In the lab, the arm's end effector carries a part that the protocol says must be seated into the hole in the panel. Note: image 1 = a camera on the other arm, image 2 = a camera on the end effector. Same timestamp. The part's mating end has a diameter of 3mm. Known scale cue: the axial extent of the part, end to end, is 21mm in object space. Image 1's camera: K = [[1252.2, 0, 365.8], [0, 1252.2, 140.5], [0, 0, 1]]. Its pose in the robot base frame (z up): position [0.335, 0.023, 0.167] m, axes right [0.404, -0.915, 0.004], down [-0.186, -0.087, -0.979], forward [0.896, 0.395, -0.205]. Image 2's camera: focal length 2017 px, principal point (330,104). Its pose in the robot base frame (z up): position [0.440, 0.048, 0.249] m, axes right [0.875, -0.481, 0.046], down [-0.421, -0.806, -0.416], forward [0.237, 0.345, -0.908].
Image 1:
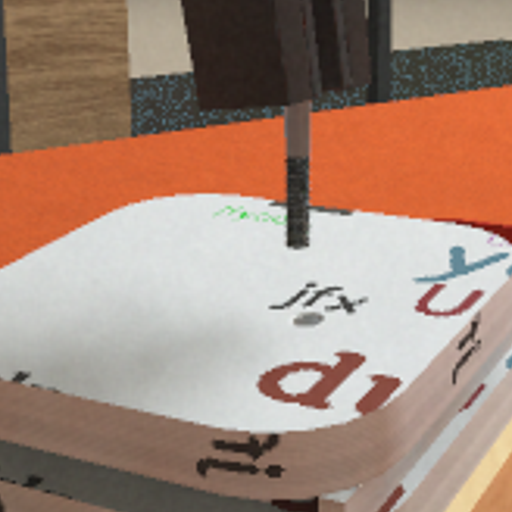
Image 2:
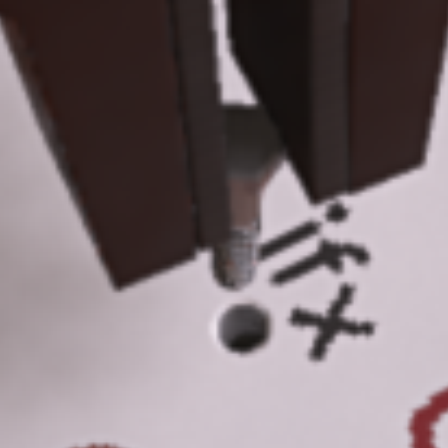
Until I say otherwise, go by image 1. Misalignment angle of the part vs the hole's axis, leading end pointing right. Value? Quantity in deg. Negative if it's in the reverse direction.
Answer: -3
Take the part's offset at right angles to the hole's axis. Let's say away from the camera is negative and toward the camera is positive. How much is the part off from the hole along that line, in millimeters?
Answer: -1.1 mm
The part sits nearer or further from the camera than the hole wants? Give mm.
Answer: Further, 1.1 mm.
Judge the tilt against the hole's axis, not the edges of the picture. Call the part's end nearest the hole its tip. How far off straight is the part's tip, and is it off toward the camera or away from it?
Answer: 5°, toward the camera
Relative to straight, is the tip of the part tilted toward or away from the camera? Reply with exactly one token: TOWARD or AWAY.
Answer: TOWARD
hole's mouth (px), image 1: (306,319)
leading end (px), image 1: (297,246)
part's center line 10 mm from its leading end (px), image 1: (297,163)
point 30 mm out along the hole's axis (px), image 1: (293,74)
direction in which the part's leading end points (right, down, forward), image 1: [-0.01, 0.98, 0.19]
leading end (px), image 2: (234,270)
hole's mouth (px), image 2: (242,327)
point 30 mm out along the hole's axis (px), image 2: (202,175)
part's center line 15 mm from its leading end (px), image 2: (238,179)
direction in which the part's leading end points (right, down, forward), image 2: [-0.06, 0.43, 0.90]
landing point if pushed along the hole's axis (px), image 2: (244,309)
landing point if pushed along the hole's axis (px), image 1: (301,315)
